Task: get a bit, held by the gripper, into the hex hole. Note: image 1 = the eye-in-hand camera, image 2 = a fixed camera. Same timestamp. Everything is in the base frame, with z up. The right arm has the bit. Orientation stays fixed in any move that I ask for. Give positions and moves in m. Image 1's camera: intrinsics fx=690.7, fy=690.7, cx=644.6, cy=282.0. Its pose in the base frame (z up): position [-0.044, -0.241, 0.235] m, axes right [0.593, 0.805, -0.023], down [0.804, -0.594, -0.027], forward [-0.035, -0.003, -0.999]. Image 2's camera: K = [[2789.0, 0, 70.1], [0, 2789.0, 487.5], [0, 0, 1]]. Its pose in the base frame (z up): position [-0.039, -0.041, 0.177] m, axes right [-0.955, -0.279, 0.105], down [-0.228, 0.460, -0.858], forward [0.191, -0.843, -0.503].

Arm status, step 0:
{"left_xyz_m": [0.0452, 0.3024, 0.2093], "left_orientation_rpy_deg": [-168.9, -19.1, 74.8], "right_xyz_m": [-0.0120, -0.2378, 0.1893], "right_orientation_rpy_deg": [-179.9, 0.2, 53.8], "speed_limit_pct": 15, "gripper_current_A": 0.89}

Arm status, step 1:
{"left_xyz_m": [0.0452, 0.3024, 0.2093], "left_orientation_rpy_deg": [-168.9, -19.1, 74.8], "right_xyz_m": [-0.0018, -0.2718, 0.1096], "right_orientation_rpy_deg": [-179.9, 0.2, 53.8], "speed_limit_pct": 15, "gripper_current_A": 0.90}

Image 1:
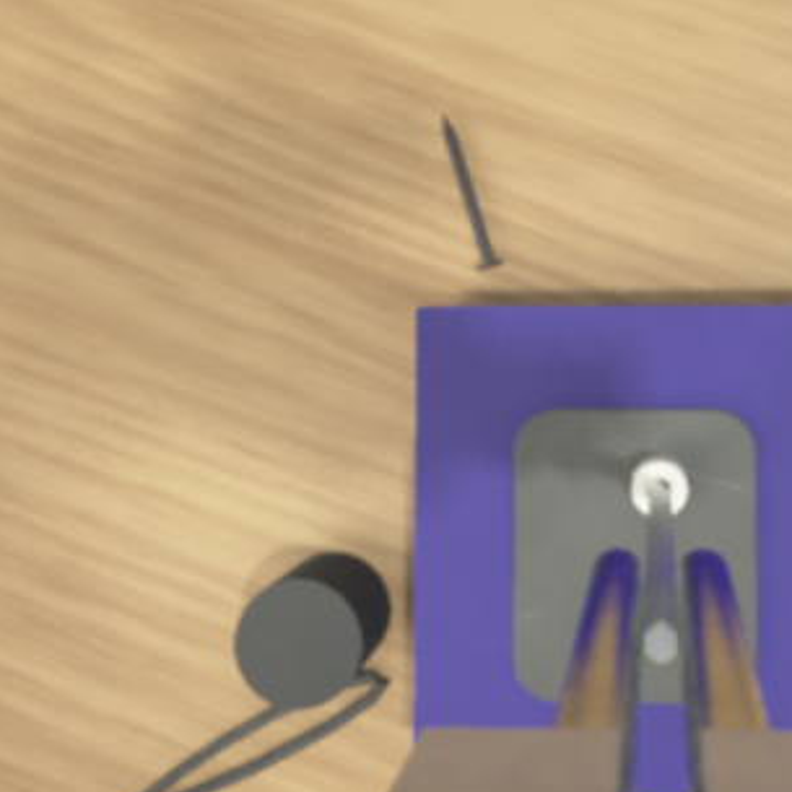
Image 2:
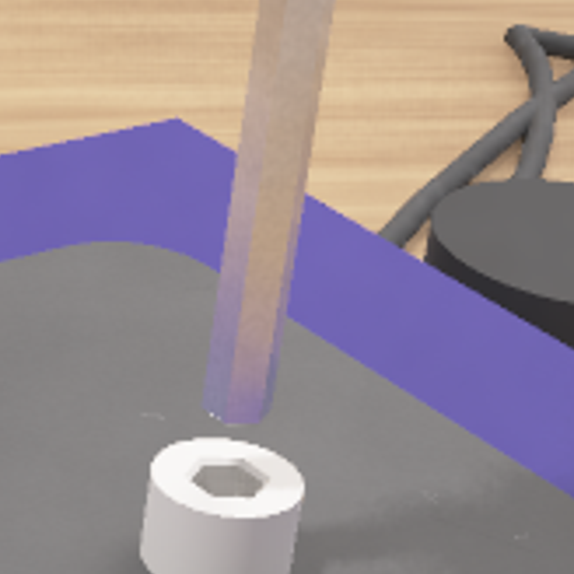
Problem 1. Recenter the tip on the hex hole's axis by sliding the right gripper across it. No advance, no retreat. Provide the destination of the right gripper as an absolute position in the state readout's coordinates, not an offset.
[-0.0020, -0.2719, 0.1096]

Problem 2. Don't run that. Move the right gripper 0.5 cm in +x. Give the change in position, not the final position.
[0.0050, 0.0000, 0.0000]
